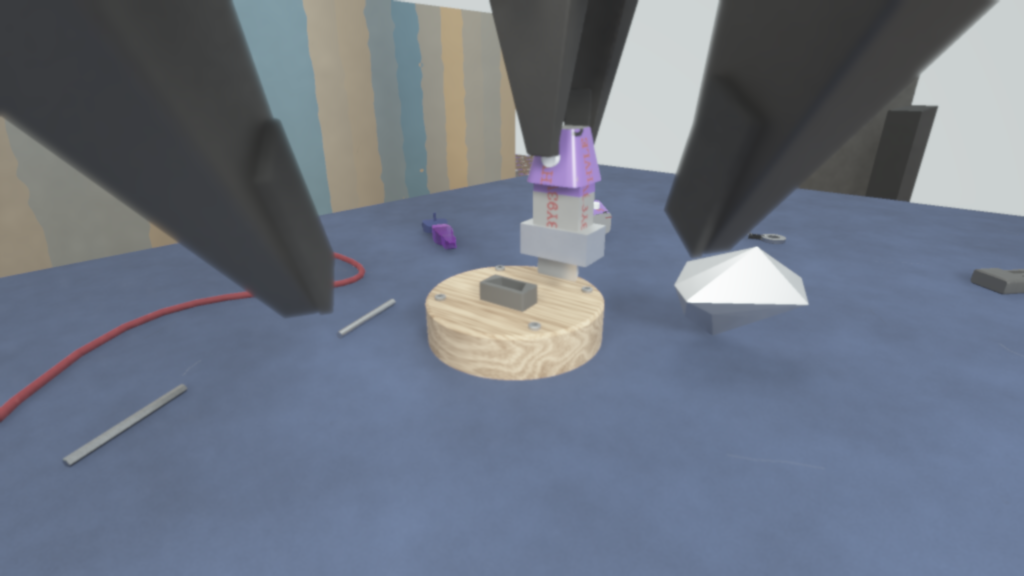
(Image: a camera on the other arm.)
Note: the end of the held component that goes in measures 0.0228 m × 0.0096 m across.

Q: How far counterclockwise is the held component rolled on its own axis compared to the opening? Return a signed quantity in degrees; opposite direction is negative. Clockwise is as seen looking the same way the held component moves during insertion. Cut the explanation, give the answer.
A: 0

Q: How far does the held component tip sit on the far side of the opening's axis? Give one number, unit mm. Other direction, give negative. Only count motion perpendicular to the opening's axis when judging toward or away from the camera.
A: 7

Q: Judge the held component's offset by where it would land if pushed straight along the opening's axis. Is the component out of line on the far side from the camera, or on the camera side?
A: On the far side from the camera, 7 mm.

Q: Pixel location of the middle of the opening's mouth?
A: (508, 283)

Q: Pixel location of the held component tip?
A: (560, 274)

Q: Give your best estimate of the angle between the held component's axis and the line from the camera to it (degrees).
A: 69°

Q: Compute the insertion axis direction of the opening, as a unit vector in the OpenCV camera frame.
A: [0.00, 0.93, 0.38]

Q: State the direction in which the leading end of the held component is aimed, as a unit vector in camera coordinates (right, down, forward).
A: [0.00, 0.93, 0.38]

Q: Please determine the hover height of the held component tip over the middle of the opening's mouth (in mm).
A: 2 mm

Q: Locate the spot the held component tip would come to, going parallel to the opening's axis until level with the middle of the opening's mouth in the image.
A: (560, 278)

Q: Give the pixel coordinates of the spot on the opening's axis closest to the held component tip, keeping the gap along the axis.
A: (508, 279)
